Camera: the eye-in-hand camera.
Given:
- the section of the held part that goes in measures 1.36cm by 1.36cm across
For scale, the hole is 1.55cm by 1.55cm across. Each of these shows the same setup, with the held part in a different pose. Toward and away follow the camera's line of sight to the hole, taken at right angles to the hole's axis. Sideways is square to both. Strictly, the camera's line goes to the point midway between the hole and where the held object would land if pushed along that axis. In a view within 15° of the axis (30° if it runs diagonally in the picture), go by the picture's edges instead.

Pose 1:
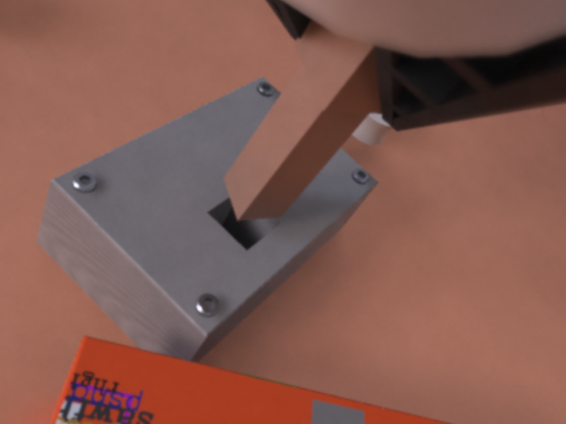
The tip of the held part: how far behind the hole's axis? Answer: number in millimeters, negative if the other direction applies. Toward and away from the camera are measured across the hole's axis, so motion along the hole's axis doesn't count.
1.7
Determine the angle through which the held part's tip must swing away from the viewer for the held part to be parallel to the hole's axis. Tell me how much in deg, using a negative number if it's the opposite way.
-1.1
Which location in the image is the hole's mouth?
(245, 218)

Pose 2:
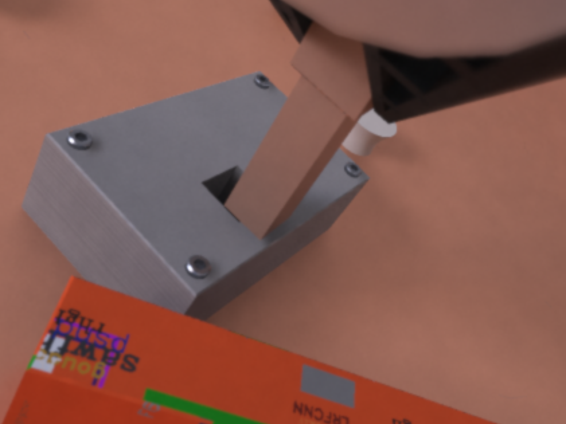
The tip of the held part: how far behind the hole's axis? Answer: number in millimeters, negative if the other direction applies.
-4.4
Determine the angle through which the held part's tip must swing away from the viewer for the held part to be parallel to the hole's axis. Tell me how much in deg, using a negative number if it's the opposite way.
-3.1
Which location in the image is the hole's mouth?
(238, 192)

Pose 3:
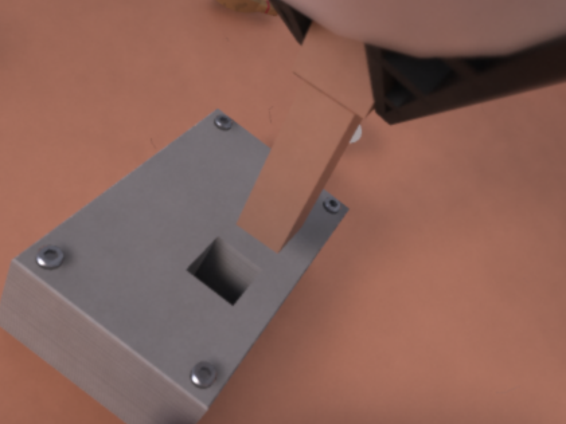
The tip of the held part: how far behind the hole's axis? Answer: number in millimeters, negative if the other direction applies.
11.0
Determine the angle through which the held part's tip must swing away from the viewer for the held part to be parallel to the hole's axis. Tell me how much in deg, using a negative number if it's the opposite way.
2.5
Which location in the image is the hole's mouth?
(225, 269)

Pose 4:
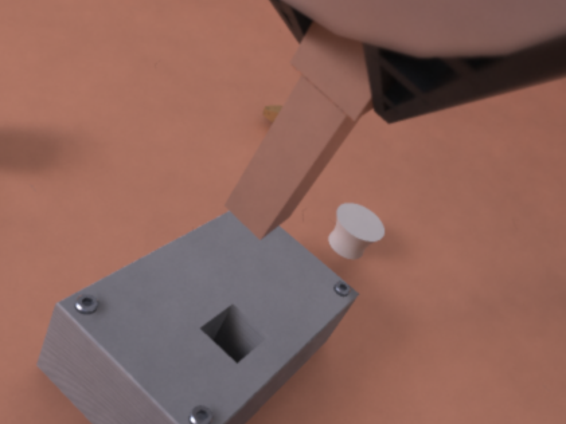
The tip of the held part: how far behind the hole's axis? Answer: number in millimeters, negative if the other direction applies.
4.3
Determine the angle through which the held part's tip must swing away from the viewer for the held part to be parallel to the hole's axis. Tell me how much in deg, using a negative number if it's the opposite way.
-7.3
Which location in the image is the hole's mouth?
(234, 332)

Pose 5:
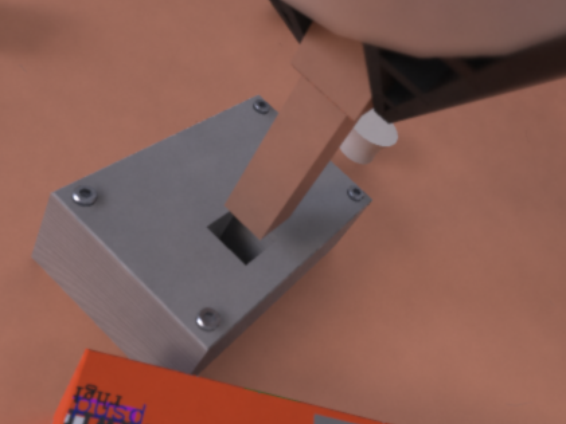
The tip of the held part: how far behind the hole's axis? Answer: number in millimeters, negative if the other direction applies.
0.0
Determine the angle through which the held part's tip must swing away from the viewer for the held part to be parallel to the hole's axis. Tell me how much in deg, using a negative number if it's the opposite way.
0.0
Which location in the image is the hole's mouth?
(243, 233)

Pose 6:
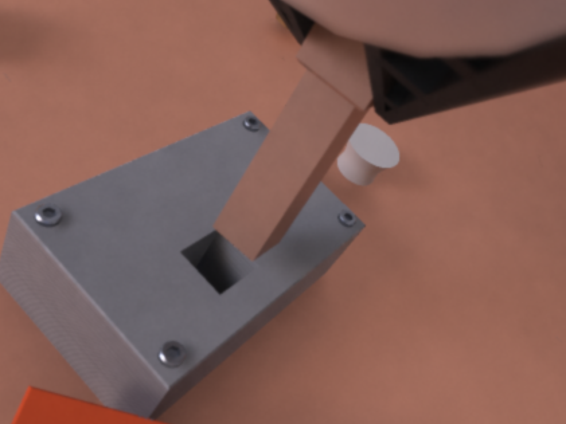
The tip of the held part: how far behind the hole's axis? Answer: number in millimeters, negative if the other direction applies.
2.4
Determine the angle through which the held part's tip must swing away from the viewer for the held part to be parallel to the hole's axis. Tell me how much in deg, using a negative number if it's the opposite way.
12.6
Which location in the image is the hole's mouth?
(220, 259)

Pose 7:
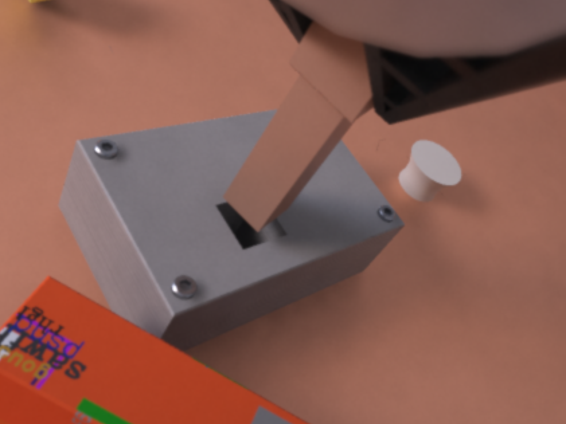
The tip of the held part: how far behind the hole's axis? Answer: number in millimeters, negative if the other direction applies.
1.6
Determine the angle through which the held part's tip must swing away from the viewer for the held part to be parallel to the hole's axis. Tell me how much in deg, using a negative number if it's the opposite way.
-1.5
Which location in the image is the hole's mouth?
(251, 220)

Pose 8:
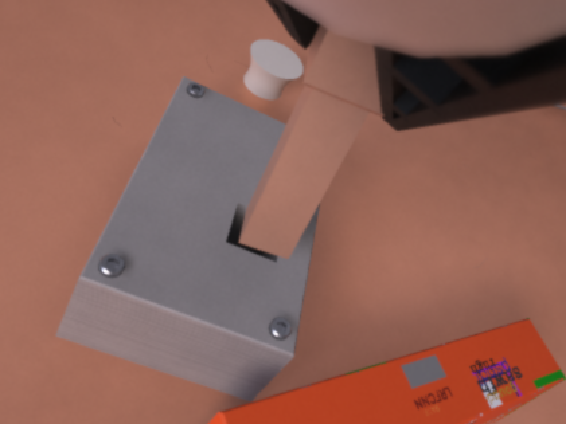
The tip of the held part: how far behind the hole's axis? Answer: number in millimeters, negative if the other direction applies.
-9.3
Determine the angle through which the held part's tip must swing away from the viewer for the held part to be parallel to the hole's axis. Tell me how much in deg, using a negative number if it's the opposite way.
6.9
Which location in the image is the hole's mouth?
(256, 231)
